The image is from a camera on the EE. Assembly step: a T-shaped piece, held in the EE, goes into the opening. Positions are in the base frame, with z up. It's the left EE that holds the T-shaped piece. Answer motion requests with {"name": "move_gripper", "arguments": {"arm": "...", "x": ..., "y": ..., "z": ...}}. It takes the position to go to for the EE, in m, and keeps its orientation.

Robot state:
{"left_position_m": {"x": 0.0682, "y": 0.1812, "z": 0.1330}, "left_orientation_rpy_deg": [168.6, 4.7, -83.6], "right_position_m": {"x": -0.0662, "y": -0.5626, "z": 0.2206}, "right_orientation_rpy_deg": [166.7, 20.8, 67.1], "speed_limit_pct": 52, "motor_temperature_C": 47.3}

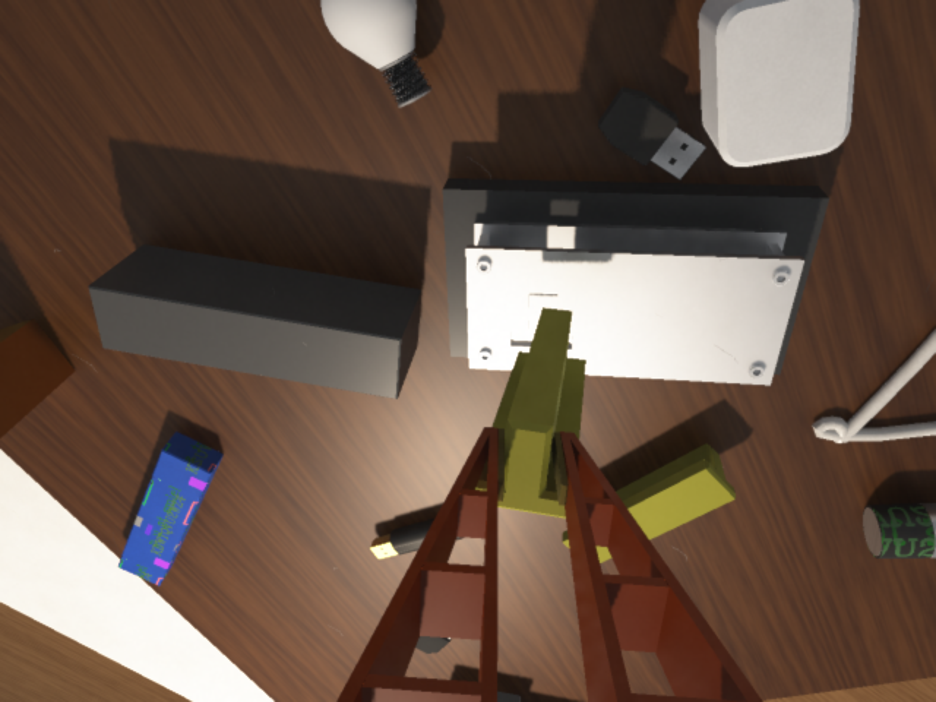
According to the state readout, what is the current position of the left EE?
{"x": 0.0682, "y": 0.1812, "z": 0.1330}
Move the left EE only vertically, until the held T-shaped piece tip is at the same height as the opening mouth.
{"name": "move_gripper", "arguments": {"arm": "left", "x": 0.0682, "y": 0.1812, "z": 0.1138}}
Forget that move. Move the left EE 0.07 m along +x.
{"name": "move_gripper", "arguments": {"arm": "left", "x": 0.1382, "y": 0.1812, "z": 0.1330}}
